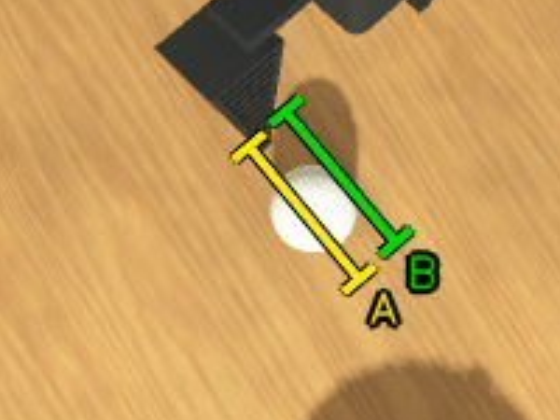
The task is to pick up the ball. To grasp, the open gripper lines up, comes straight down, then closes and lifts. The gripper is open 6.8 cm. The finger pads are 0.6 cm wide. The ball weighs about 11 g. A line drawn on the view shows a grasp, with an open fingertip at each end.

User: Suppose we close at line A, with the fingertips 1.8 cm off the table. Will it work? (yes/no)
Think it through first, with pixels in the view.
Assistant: Open fingertips: (249, 146) and (359, 279)
Way in: clear.
The fingers overlap it by 1.4 cm from their tips.
Width at the pads: 3.1 cm
Once gripped, the pads press on it about 15° from head-on.
Weight: about 11 g
Center of mass: (313, 208), 0.4 cm horizontally from the middle of where it's gripped
The pads can hold that.
Answer: yes
